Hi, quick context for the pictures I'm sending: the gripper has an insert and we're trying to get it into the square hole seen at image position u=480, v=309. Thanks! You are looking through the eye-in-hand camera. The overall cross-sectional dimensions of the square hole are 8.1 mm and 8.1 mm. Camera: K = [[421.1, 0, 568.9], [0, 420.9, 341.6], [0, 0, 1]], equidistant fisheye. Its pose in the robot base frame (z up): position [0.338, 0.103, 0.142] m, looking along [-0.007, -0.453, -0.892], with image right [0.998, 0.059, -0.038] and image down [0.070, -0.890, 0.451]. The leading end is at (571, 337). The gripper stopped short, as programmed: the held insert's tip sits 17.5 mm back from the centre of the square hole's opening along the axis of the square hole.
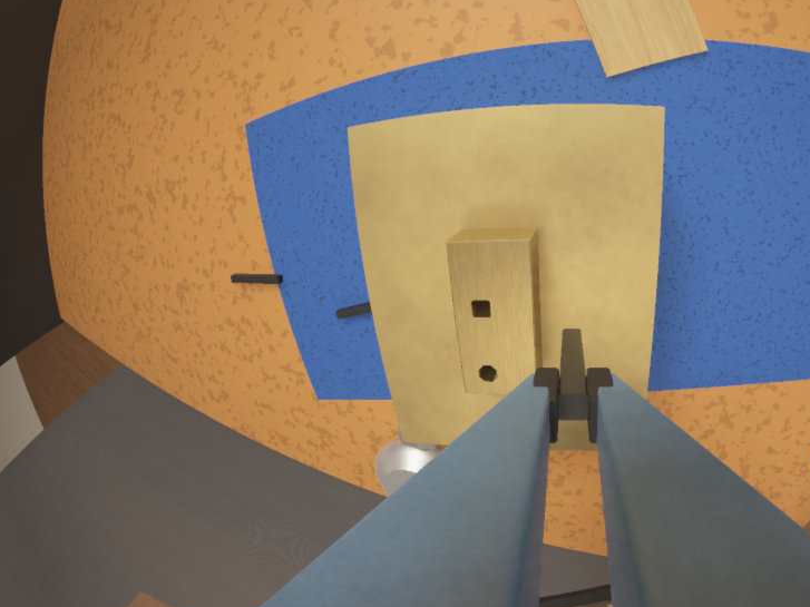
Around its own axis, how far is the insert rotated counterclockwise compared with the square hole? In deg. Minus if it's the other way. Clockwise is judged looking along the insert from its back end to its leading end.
0
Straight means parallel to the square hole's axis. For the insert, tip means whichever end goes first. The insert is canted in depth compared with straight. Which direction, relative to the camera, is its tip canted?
Away from the camera
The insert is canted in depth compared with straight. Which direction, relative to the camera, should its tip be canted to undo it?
Toward the camera
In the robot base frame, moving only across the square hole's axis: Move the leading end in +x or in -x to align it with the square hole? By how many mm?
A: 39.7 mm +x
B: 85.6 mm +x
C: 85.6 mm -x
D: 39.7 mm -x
D
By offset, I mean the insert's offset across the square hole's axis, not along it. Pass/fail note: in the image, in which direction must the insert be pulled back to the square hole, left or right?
Left
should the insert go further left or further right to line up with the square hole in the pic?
further left
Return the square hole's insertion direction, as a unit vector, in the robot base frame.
[0.00, 0.00, -1.00]
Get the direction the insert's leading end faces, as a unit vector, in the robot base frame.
[-0.03, -0.20, -0.98]
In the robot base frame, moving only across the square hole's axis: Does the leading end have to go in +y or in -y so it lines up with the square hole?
+y
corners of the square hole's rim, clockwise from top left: (470, 300), (489, 300), (490, 318), (472, 318)
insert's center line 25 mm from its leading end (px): (572, 357)
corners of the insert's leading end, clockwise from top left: (562, 328), (581, 328), (580, 346), (562, 346)
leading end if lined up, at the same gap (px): (470, 326)
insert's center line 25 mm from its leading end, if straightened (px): (569, 371)
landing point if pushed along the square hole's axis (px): (573, 319)
